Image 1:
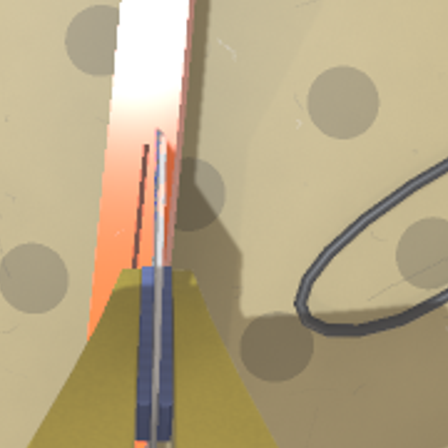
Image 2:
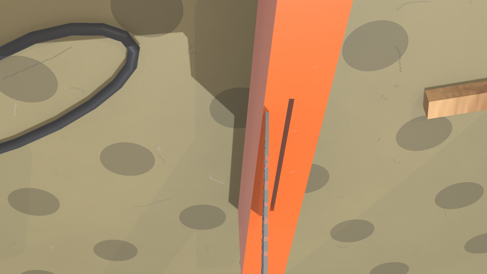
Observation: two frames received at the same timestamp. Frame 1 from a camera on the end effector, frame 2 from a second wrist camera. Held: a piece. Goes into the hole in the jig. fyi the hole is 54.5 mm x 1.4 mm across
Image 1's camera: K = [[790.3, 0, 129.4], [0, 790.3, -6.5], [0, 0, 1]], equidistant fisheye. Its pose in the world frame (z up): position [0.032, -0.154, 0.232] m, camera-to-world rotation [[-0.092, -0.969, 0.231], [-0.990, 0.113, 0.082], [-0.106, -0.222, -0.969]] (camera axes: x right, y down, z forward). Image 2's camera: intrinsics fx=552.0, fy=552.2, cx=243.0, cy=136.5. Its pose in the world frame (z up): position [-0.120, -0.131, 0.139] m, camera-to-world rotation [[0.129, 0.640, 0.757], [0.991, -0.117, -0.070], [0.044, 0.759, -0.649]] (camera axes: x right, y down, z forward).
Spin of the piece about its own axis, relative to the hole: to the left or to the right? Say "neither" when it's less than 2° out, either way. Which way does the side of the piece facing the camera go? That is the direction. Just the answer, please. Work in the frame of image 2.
left
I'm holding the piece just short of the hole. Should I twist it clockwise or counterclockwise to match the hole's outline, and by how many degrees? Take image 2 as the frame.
Clockwise, 3.8 degrees.
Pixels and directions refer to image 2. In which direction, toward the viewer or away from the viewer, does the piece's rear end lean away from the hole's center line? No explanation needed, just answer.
toward
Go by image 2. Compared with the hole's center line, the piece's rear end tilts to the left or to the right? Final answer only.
left
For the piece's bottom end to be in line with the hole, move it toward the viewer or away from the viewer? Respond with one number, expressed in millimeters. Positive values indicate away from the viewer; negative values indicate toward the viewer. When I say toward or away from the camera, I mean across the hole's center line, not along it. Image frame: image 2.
-4
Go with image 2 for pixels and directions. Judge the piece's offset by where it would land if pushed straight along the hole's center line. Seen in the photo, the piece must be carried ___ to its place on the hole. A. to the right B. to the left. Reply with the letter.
A
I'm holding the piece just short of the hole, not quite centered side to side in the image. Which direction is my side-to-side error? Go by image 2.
Leftward.
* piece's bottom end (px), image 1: (154, 238)
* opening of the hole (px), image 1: (135, 253)
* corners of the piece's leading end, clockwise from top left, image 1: (155, 134), (159, 134), (153, 338), (149, 338)
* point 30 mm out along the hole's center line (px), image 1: (121, 267)
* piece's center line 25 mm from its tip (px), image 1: (155, 255)
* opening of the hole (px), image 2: (280, 161)
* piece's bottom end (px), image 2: (265, 175)
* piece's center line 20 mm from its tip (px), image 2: (264, 229)
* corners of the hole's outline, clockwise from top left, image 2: (288, 101), (294, 101), (273, 209), (269, 209)
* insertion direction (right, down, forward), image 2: [-0.04, -0.76, 0.65]
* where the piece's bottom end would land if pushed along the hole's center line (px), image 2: (264, 170)
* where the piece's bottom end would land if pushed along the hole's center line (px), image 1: (155, 237)
